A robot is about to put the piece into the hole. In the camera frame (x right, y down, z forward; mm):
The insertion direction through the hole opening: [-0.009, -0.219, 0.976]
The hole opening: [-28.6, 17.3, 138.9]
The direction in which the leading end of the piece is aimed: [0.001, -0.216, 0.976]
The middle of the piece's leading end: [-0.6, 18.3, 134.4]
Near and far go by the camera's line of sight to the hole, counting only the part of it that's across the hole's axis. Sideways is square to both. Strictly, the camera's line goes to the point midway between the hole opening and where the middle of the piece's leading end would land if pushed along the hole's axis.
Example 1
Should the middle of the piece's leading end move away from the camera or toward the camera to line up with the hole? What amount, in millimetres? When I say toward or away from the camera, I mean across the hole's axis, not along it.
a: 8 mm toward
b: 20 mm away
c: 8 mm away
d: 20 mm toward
c
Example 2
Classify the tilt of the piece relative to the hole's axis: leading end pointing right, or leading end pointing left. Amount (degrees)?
right, 1°
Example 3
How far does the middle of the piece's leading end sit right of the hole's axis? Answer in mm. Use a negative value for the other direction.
27
